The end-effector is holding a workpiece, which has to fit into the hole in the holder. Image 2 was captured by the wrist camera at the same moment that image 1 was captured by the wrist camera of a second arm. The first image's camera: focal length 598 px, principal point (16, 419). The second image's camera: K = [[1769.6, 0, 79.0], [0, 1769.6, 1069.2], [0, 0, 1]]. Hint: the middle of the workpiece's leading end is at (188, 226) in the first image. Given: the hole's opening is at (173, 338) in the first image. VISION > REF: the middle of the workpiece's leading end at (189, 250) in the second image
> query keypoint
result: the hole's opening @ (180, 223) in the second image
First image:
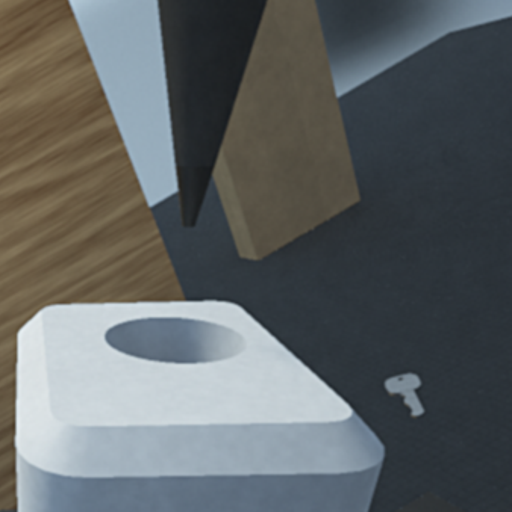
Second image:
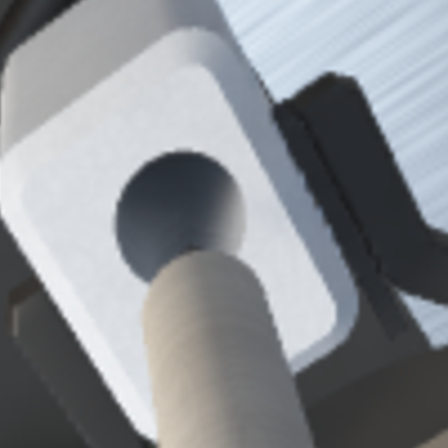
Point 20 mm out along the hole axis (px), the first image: (203, 42)
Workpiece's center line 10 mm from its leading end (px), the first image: (204, 68)
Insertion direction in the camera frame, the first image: [0.03, 0.89, 0.46]
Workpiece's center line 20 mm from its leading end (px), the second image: (208, 333)
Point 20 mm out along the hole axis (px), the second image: (197, 300)
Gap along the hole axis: 9 mm
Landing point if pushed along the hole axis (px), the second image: (183, 219)
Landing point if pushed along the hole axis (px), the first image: (177, 337)

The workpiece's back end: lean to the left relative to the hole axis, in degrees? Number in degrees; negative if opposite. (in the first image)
0

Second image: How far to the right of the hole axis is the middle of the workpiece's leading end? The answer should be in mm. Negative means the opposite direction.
0

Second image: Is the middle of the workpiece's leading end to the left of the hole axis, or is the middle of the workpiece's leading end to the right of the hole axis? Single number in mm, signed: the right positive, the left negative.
0
